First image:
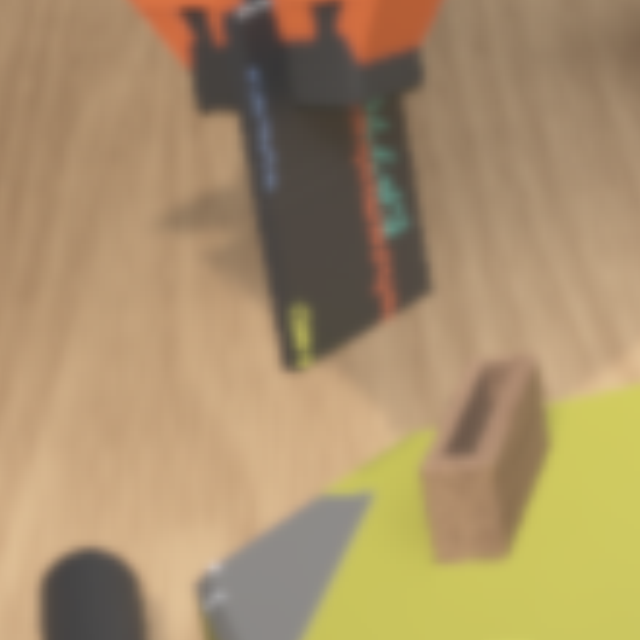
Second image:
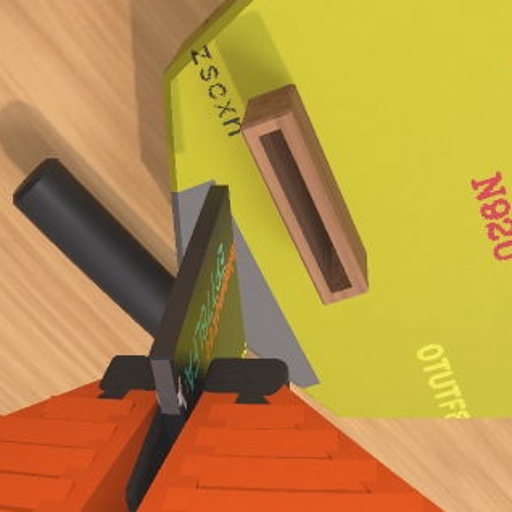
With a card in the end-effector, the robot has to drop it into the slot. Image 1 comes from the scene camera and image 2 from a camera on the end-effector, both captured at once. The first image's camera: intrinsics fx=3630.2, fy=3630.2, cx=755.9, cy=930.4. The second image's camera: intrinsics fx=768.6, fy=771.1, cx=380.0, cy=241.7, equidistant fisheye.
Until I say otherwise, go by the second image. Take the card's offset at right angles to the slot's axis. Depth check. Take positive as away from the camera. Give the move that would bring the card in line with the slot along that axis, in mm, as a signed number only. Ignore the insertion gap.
-4.9

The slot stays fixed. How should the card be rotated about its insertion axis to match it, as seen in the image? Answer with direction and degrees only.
counterclockwise 19 degrees

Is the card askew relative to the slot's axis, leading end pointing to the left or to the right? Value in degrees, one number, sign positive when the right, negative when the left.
1

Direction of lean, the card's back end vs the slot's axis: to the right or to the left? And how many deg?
1 degree left

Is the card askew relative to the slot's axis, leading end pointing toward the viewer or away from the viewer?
Away

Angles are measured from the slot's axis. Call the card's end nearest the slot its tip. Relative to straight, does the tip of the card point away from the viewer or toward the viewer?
away
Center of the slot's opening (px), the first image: [479, 407]
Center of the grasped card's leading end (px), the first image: [360, 332]
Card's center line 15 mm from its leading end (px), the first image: [333, 171]
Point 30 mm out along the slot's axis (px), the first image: [428, 88]
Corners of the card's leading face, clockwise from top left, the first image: [282, 372], [414, 293], [434, 293], [302, 373]
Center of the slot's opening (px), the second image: [307, 216]
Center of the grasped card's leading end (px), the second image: [229, 273]
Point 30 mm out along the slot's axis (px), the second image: [297, 373]
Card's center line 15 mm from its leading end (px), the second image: [210, 348]
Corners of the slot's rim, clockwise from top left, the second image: [258, 136], [281, 128], [352, 287], [331, 293]
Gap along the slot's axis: 8.1 mm
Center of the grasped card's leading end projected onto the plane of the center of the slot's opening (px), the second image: [236, 238]
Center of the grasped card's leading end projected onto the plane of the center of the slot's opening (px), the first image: [374, 415]

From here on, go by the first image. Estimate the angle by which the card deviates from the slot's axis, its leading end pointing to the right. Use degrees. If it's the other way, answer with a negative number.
0
